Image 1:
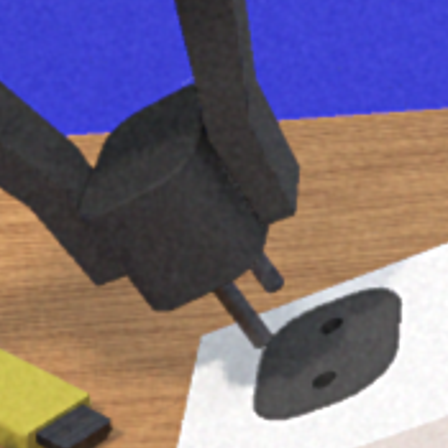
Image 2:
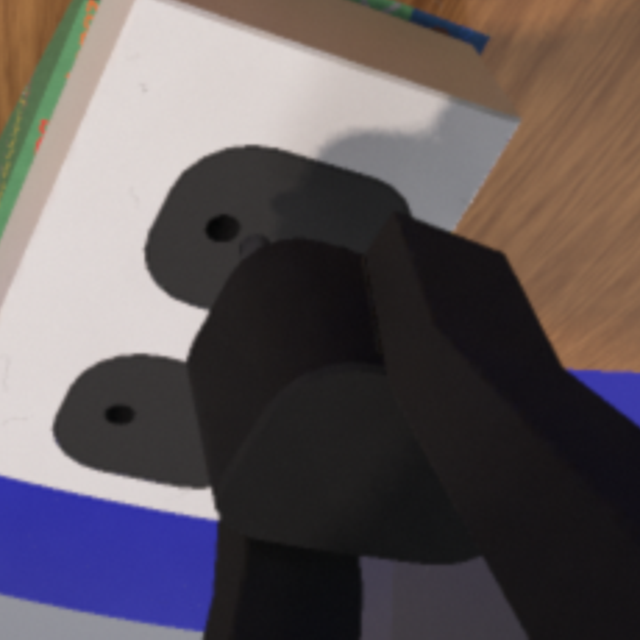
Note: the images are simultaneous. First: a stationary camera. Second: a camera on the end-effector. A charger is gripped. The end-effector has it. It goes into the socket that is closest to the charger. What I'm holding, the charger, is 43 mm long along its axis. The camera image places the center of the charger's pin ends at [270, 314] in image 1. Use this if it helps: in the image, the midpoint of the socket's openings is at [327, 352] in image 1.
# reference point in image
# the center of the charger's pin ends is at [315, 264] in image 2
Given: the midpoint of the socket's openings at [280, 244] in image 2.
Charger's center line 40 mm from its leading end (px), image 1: [154, 157]
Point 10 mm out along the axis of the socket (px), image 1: [304, 312]
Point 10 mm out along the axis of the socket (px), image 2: [291, 287]
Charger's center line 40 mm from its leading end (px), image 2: [398, 461]
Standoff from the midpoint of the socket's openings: 12.1 mm
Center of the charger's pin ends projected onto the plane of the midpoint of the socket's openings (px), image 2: [300, 213]
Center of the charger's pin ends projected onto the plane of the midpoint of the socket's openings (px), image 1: [298, 362]
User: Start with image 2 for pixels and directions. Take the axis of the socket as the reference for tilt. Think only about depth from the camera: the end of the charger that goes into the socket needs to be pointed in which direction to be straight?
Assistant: Toward the camera
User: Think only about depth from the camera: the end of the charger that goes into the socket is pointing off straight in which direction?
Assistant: Away from the camera
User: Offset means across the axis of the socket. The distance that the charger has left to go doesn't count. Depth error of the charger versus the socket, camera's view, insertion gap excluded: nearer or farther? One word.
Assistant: nearer
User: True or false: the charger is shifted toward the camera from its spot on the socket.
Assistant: True
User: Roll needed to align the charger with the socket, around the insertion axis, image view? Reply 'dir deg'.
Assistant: ccw 2
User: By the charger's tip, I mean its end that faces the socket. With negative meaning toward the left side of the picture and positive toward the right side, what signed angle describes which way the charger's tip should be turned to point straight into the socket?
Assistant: +4°
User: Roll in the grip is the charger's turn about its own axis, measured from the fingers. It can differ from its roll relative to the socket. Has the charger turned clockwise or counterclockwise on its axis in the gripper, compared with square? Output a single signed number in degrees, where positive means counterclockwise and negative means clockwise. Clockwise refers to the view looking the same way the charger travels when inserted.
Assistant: 0
